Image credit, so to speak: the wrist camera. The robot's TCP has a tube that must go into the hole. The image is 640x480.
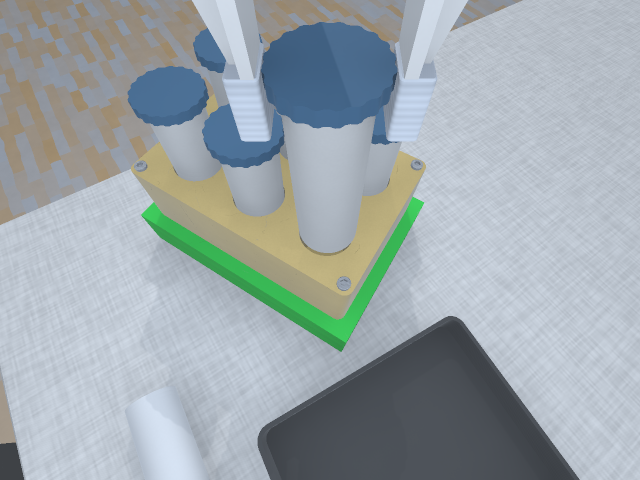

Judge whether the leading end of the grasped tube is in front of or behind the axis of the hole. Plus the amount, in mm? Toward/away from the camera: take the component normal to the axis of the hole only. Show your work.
Lower end at (327, 227), hole at (326, 231)
Gap along the axis ≈ 11.9 mm
Pushed straight in, it lands at (326, 239)
Its miss has a component of 8.4 px toward the viewer
Scale that way ≈ 1.69 px/mm
Offset = 8.4 / 1.69 = 5.0 mm
=> In front, 5.0 mm

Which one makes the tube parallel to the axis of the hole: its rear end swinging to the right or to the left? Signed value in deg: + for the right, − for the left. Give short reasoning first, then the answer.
Lower end at (327, 227)
50 mm back along its center line: (328, 158)
If it were straight, that would be at (334, 156)
The difference has a component of 5.9 px to the left
At about 2.87 px/mm, that's 5.9 / 2.87 = 2.1 mm
Its rear end leans asin(2.1 / 50) = 2° that way, so its lower end points to the right
=> +2

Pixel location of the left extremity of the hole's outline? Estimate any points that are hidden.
(299, 228)

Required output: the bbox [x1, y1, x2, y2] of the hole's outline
[298, 208, 353, 255]

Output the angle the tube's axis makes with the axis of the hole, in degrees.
3°
